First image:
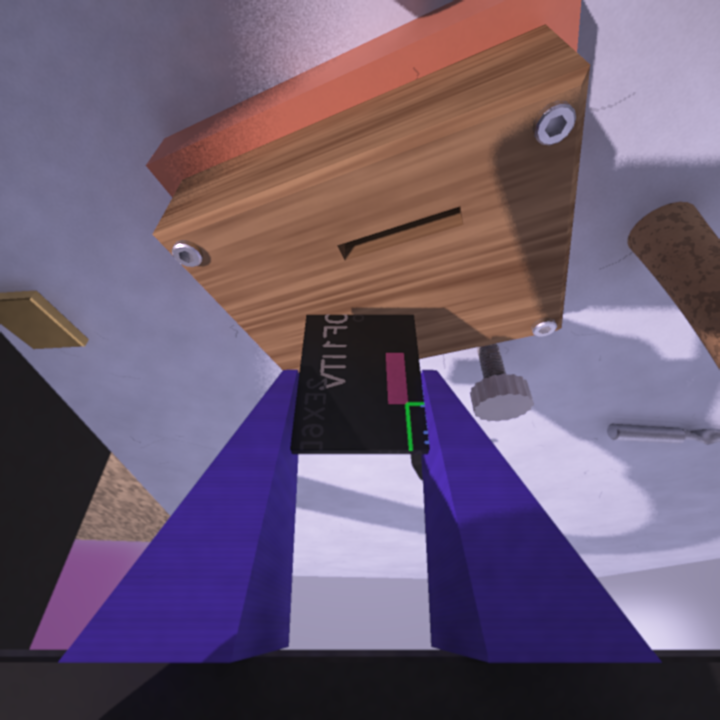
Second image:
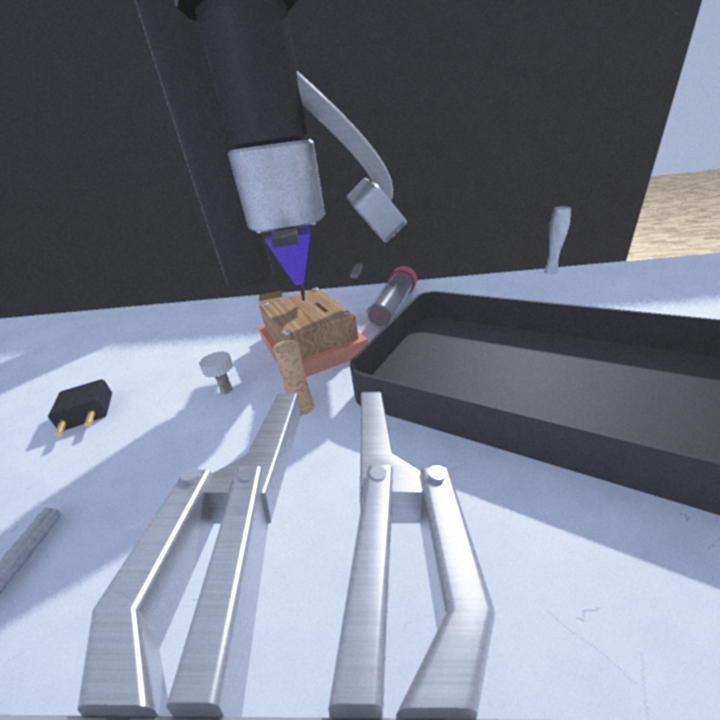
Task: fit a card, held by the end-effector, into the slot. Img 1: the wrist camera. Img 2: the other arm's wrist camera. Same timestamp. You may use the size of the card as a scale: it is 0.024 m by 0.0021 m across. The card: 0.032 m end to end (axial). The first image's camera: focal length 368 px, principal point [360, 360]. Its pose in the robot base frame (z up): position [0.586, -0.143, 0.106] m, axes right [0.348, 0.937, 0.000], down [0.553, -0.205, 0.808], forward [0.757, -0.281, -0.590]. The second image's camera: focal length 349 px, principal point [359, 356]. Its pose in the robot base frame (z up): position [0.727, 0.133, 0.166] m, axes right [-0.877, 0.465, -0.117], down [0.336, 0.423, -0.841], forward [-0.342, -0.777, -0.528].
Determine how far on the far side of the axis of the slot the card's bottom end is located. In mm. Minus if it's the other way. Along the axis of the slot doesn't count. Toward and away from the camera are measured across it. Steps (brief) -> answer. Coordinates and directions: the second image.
The second image: leading end at [303, 296], slot at [321, 307]
The first image: leading end at [360, 317], slot at [398, 235]
Let g be the gap along the axis, d the offset away from the second image's camera, and s the offset to the right in the second image
s ≈ -13.6 mm
In the second image it looks 12.8 mm out along the axis: 0.92 g + 0.39 d + 0.01 s = 12.8
In the first image it looks -10.3 mm across the axis (right is positive): -0.99 d + 0.11 s = -10.3
Solving: g = 10.3 mm, d = 8.9 mm
So: 8.9
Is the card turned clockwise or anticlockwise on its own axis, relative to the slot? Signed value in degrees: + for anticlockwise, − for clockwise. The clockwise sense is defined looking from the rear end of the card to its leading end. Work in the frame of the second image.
-20
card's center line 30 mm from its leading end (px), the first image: [359, 441]
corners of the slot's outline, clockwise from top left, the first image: [336, 245], [460, 206], [463, 224], [344, 260]
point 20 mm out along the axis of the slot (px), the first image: [405, 303]
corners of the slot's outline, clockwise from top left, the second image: [313, 303], [318, 302], [329, 311], [324, 312]
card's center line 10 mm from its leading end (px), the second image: [301, 285]
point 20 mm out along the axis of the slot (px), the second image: [317, 286]
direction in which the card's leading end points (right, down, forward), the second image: [0.11, 0.84, 0.53]
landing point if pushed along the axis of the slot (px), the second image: [305, 306]
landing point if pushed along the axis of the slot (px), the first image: [360, 285]
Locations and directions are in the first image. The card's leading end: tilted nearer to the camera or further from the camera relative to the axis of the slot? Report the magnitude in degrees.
0 deg
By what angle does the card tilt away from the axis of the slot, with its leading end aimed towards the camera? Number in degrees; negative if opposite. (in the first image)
0
